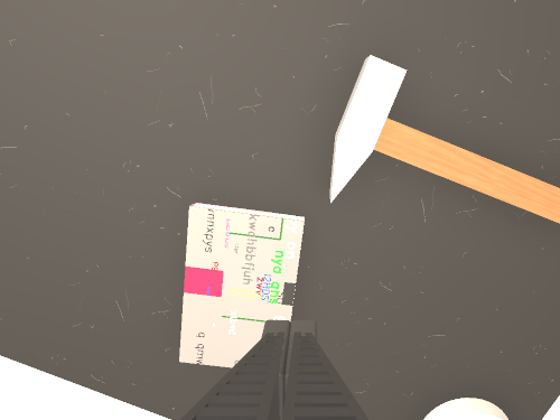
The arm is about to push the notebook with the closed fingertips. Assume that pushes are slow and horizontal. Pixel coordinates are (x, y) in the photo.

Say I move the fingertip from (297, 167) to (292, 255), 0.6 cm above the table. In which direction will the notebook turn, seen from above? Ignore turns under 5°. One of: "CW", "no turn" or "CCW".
CW

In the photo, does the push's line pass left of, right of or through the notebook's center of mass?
Right of it

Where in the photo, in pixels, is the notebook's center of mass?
(240, 291)

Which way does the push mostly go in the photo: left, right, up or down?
down
